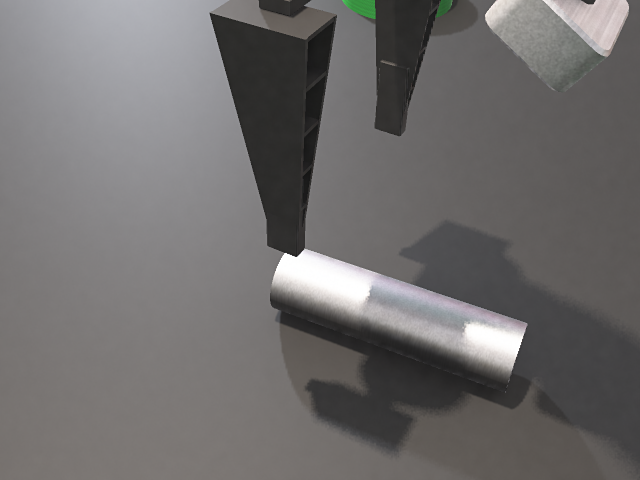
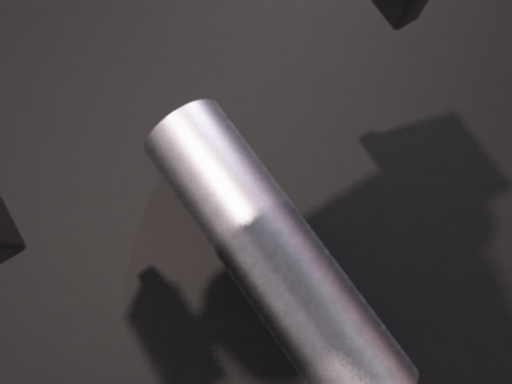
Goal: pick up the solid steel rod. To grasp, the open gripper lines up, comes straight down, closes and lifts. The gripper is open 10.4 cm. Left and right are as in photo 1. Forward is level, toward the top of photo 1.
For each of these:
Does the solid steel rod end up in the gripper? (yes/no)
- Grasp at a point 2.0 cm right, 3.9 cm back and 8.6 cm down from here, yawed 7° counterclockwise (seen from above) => yes
